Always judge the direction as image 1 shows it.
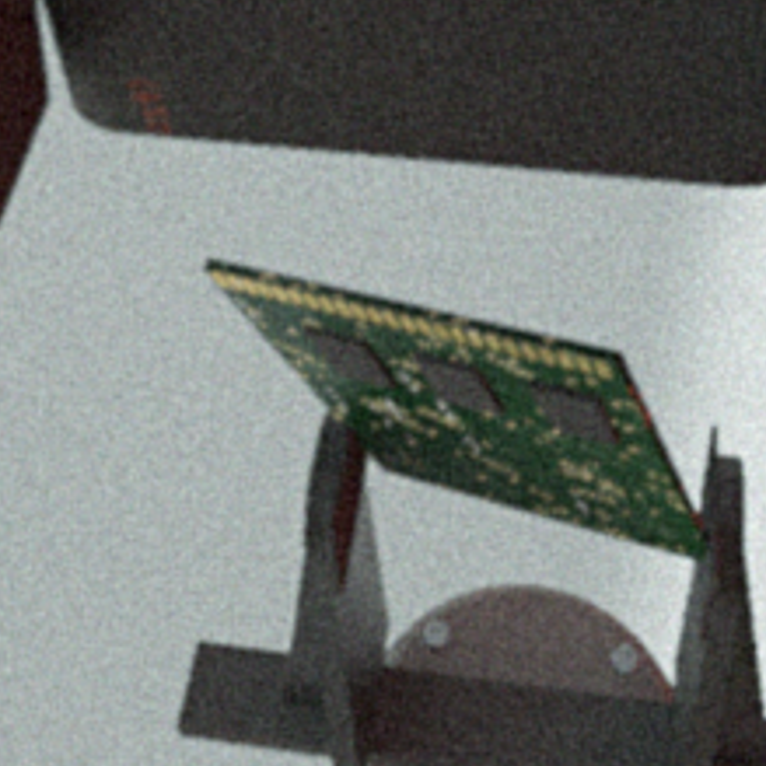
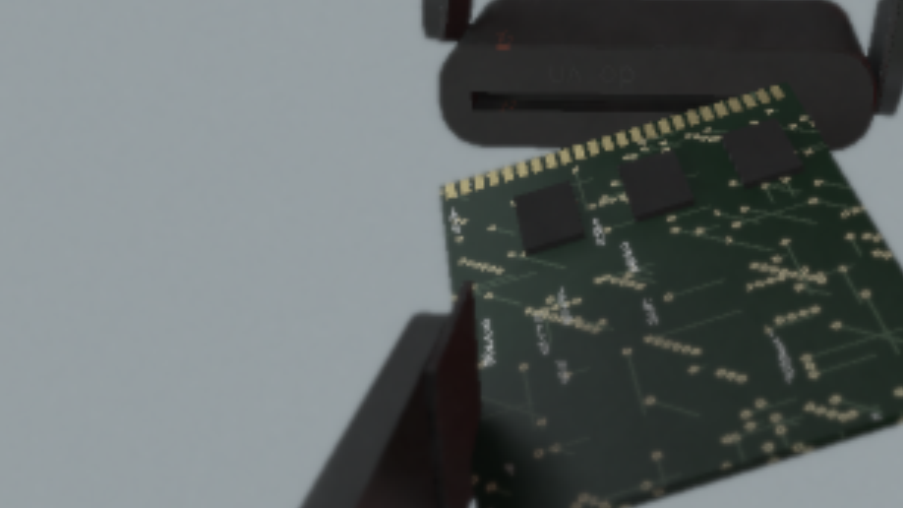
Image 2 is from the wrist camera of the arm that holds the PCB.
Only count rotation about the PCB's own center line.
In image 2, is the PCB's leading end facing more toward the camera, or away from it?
Away

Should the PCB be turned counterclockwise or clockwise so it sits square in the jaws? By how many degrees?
13° counterclockwise

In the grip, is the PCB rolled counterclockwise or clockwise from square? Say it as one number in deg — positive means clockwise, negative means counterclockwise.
13
